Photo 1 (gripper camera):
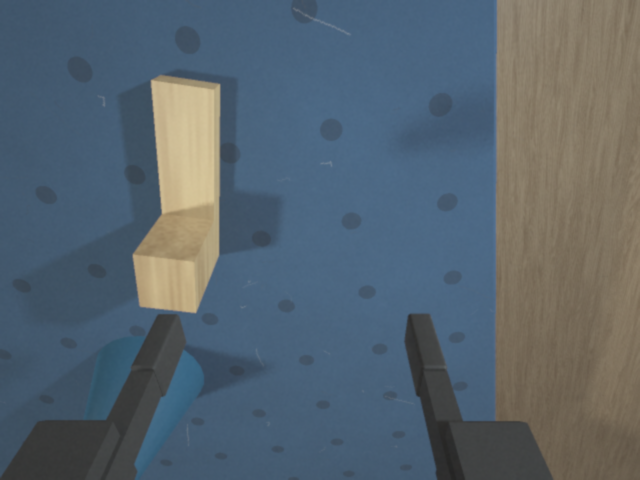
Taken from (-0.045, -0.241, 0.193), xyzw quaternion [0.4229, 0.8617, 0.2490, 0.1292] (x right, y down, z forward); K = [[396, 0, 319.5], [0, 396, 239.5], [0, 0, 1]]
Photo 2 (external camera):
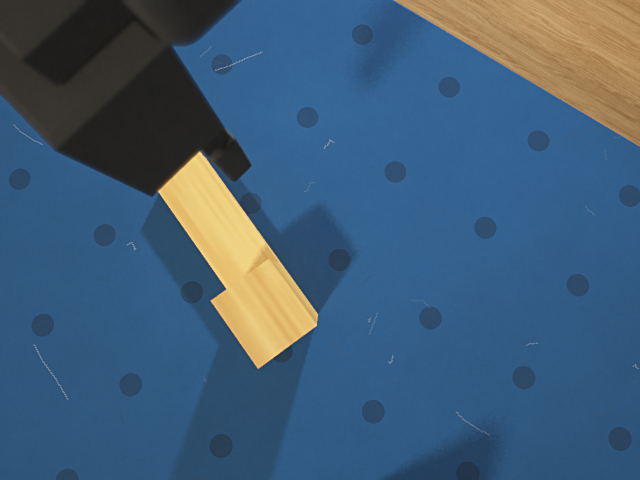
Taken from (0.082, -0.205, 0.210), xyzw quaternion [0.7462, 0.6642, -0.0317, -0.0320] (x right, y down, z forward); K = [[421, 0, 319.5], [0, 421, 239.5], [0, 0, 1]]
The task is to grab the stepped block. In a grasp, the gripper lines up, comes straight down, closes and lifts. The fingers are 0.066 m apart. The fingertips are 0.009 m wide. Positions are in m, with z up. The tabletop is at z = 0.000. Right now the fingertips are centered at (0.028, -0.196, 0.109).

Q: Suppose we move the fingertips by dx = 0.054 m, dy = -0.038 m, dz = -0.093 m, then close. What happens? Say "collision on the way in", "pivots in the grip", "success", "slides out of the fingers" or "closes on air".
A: success
